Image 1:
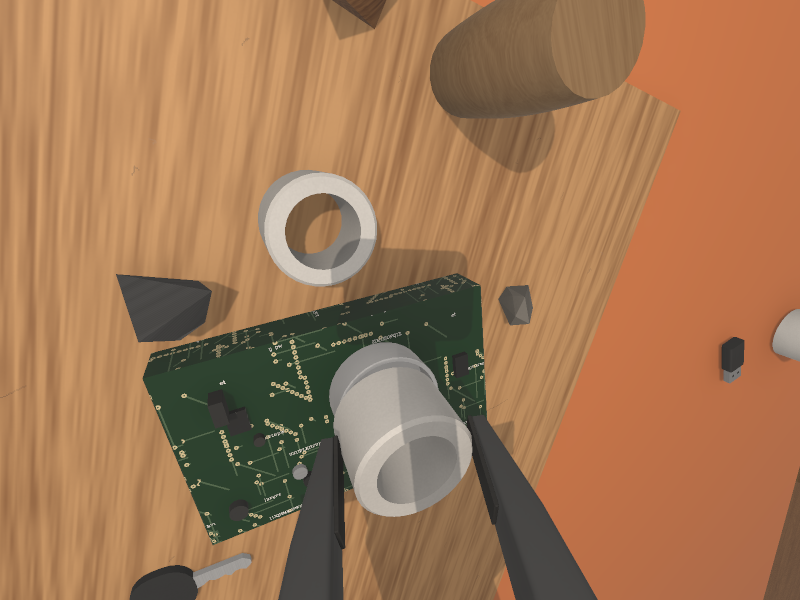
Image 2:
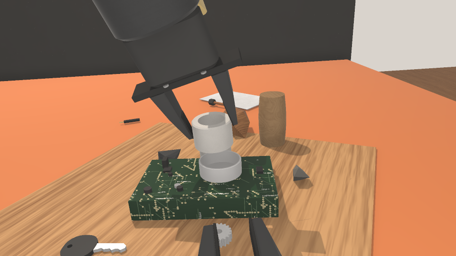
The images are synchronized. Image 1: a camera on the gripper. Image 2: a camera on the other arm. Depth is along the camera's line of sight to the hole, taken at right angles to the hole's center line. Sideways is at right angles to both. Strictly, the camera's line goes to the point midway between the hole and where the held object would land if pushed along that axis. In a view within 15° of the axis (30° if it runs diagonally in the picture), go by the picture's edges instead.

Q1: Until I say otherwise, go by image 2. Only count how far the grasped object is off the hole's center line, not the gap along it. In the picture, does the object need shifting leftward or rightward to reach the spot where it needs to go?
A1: It needs shifting rightward.
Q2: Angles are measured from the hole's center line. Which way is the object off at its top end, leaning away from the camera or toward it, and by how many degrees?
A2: Toward the camera, 5°
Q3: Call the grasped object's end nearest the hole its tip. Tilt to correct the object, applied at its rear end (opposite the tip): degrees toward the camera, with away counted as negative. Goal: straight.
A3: -5°
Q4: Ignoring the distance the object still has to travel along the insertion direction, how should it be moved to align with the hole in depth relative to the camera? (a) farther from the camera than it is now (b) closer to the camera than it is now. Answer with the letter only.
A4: b
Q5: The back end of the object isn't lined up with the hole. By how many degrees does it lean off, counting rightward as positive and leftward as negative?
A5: -2°
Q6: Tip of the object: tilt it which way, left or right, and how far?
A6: 2° to the left
